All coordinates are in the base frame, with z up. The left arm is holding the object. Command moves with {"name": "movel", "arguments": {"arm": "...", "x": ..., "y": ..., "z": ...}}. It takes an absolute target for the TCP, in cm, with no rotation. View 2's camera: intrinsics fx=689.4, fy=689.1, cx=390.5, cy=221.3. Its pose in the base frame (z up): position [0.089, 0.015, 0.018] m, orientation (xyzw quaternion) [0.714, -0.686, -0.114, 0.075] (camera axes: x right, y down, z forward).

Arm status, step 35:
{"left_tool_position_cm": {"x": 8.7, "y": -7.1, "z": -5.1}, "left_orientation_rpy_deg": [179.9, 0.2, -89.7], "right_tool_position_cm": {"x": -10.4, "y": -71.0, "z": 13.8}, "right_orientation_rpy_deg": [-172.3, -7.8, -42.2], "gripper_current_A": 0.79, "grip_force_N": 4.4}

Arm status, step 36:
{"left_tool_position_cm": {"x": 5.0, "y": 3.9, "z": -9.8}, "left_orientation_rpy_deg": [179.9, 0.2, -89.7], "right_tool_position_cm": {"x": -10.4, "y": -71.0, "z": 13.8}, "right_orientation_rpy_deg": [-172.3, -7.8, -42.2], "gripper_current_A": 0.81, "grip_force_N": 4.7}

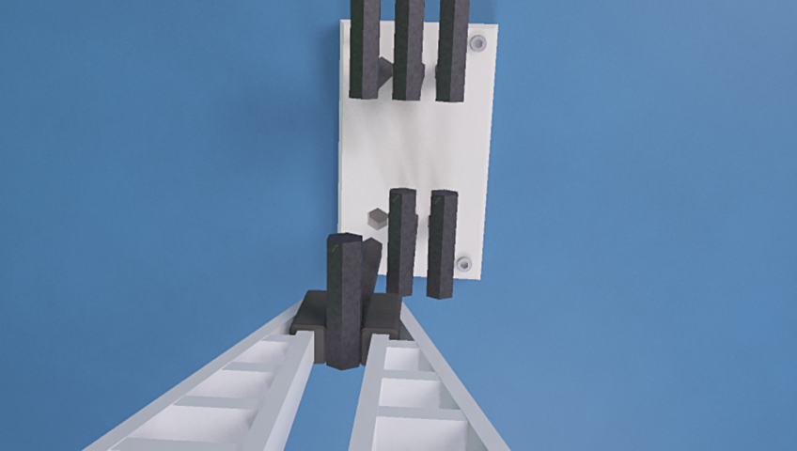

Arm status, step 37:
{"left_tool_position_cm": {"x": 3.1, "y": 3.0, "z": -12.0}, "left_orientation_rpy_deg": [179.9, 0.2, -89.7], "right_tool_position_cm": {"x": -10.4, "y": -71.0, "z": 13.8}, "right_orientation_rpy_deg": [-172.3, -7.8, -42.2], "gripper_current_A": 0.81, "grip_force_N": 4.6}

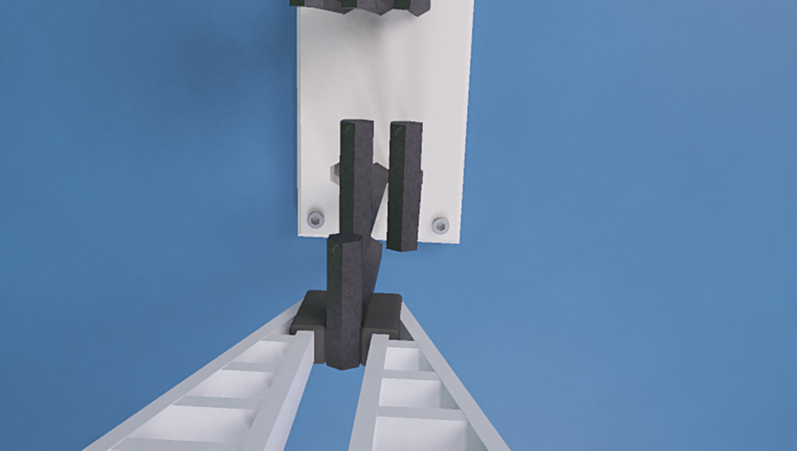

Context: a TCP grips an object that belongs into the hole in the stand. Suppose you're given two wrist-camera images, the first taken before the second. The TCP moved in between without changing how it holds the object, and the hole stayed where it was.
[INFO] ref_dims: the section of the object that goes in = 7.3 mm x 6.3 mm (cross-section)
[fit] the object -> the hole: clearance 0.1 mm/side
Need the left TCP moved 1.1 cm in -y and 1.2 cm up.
{"name": "movel", "arguments": {"arm": "left", "x": 3.1, "y": 1.9, "z": -10.8}}
